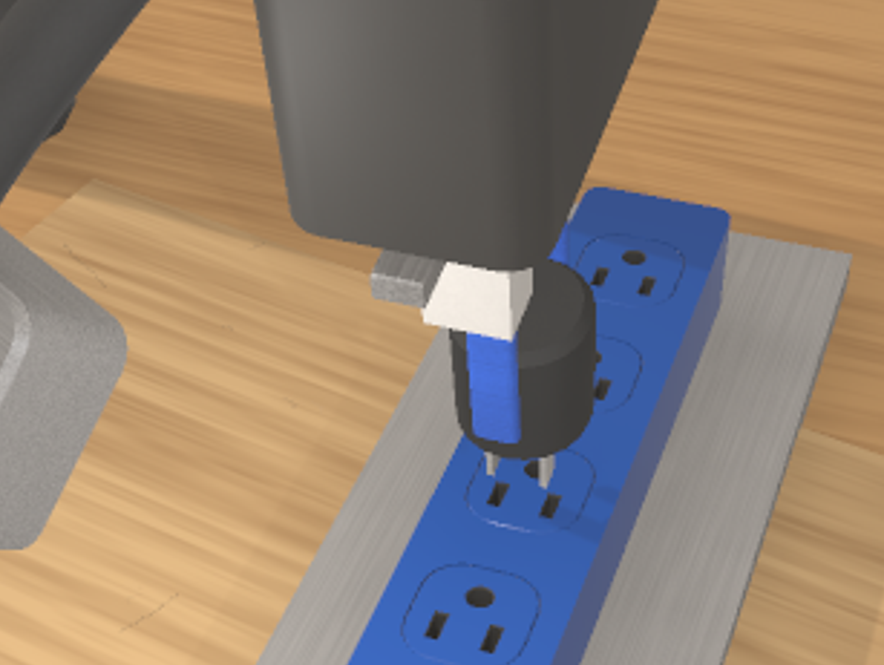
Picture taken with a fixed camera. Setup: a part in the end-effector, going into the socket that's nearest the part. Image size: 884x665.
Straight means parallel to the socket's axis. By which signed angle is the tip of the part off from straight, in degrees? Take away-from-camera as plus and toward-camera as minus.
+9°
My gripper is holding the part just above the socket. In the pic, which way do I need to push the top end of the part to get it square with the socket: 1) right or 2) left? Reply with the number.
1
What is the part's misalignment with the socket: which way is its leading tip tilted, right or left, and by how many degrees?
Right, 2 degrees
